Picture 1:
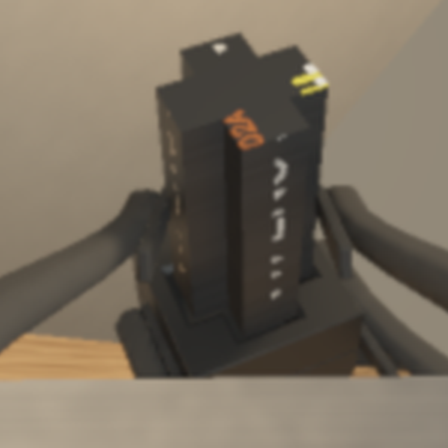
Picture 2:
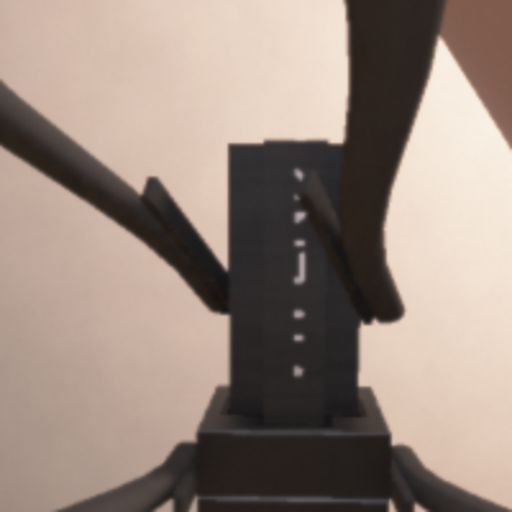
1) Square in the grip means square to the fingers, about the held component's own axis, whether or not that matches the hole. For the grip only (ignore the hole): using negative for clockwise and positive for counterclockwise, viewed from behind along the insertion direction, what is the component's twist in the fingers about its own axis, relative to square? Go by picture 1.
23°
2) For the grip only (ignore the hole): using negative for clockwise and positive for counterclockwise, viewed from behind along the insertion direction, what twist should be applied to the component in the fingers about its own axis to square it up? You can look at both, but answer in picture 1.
-23°
